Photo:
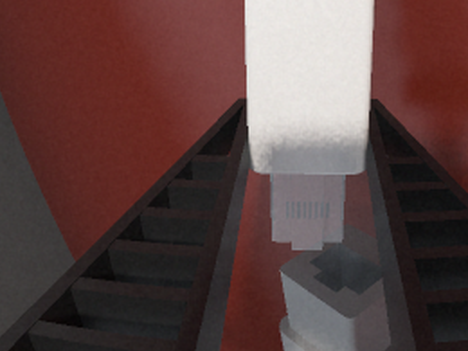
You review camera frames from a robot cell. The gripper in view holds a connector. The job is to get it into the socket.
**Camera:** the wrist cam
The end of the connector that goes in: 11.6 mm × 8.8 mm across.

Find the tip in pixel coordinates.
[307, 231]

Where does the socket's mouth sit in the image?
[348, 267]

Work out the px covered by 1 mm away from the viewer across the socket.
3.9

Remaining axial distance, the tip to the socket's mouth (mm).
7.7 mm

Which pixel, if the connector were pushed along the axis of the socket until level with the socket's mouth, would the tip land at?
[311, 263]

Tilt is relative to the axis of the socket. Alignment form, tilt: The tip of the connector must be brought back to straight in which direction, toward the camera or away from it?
The tip must be brought back 5° away from the camera.

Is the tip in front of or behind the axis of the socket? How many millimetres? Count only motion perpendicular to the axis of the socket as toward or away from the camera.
1.9 mm behind

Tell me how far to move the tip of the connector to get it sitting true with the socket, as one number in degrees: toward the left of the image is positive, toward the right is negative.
-6°

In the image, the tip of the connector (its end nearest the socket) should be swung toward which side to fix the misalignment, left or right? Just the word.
right

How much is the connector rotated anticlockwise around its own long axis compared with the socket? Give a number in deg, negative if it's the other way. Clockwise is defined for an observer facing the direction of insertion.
48

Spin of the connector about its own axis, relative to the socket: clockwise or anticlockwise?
anticlockwise

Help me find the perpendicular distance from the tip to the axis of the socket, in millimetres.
6.8
